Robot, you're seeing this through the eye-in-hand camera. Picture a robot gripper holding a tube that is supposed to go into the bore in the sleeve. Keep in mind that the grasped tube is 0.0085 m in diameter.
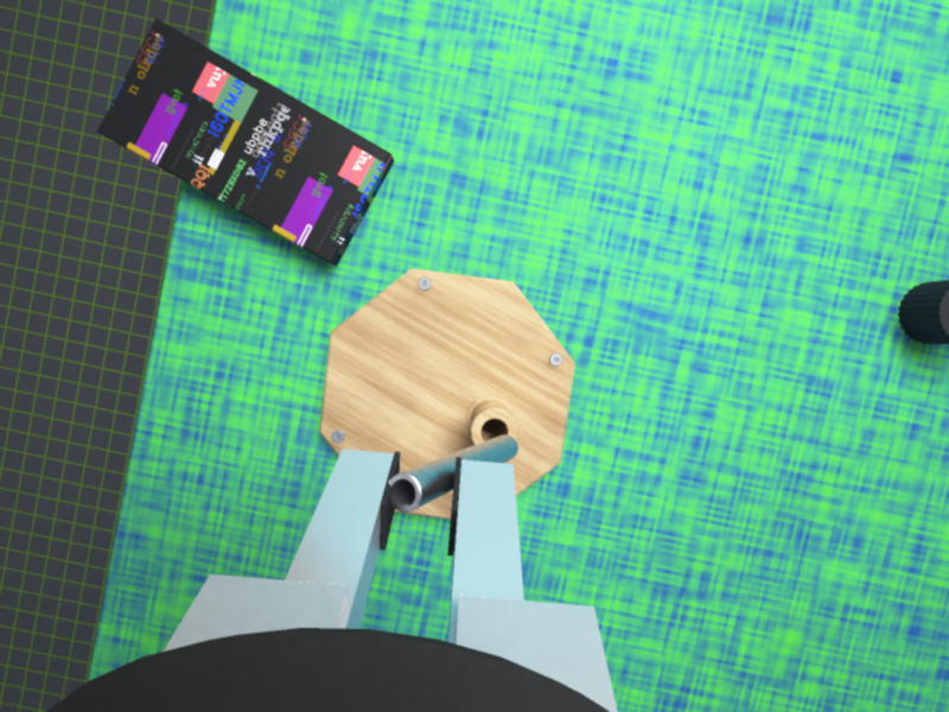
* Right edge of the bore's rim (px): (507, 432)
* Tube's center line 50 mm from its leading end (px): (440, 476)
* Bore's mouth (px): (494, 432)
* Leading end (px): (505, 447)
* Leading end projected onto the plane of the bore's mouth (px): (500, 432)
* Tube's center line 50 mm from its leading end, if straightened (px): (520, 491)
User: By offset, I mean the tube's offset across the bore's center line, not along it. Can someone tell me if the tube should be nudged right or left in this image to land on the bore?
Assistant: It should be nudged left.
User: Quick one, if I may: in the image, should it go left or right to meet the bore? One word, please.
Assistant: left
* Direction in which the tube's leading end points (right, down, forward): [0.38, 0.00, 0.93]
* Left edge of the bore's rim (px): (480, 432)
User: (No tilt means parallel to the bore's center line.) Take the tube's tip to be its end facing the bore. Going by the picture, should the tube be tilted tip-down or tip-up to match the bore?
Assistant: tip-up
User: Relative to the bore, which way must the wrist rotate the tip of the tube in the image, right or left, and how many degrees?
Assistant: Left, 23 degrees
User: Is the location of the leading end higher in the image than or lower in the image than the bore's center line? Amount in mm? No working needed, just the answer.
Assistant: 0 mm
